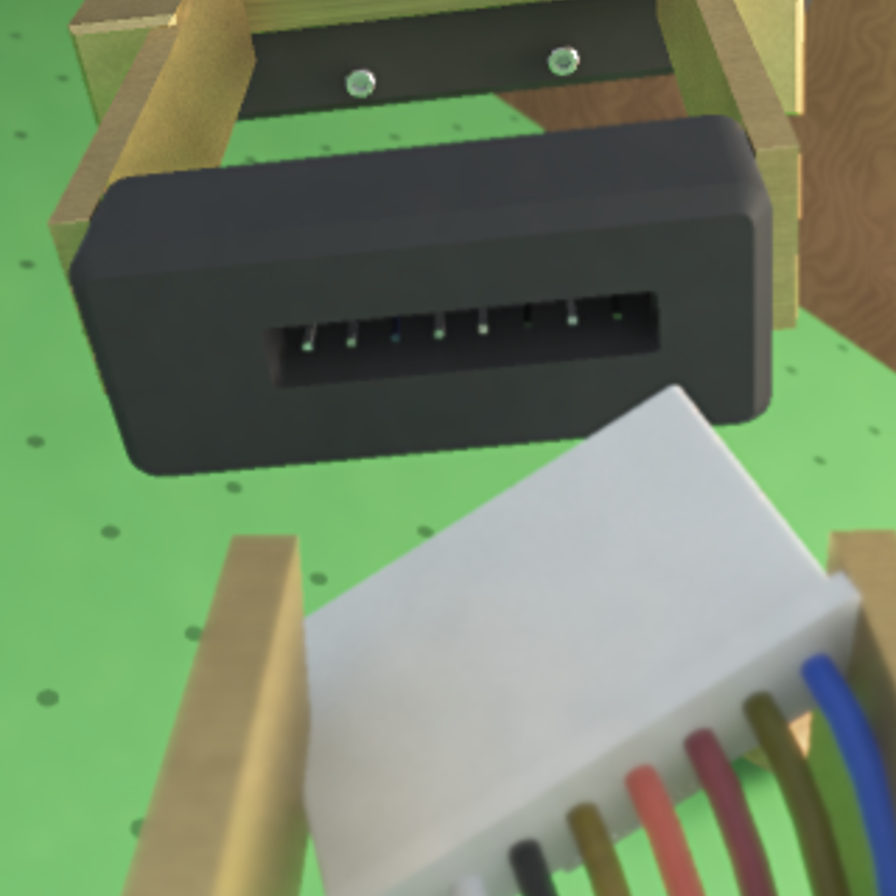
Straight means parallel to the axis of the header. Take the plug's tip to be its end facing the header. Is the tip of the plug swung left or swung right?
It's swung left.
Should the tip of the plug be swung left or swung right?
It should be swung right.
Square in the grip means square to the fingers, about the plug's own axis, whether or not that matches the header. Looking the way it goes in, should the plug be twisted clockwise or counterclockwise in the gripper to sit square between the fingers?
It should be twisted clockwise in the gripper.
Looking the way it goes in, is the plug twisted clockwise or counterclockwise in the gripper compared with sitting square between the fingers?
It's twisted counterclockwise in the gripper.
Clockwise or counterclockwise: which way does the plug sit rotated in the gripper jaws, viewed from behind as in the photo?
Counterclockwise
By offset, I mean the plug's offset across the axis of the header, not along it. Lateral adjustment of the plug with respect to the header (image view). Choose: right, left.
Left
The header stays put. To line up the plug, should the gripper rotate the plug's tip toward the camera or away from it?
Rotate the tip 3° toward the camera.
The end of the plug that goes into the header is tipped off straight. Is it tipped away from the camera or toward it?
away
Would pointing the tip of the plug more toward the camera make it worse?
No
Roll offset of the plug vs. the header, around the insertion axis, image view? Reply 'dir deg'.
ccw 21
